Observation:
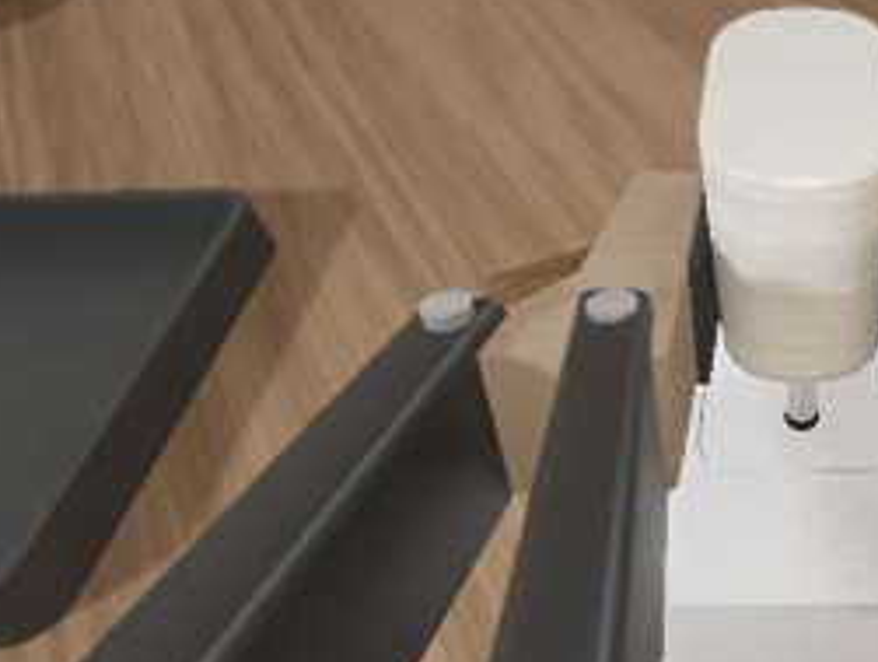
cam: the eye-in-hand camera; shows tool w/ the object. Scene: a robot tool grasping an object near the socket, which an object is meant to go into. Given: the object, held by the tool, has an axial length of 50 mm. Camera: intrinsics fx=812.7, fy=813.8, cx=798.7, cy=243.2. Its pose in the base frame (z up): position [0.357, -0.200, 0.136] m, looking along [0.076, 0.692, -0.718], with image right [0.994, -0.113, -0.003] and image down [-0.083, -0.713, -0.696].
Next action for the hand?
It's lined up and straight, so push it straight in.
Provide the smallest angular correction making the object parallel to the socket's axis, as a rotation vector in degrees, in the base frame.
[0, 0, 0]
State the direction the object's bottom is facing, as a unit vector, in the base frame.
[0.00, 0.00, -1.00]
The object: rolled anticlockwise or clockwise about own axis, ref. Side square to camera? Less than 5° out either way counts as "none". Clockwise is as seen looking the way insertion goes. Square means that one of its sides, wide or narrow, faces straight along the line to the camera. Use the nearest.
none
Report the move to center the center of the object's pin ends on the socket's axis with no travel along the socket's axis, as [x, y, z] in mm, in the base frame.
[0.0, -0.3, 0.0]
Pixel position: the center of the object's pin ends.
(801, 356)
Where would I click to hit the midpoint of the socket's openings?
(801, 362)
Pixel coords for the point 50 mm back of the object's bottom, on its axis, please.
(801, 84)
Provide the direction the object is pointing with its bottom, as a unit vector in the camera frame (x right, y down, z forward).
[0.00, 0.70, 0.72]
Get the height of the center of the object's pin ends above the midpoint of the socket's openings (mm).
1.1 mm
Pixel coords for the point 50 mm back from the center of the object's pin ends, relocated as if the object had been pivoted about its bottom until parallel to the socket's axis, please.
(801, 84)
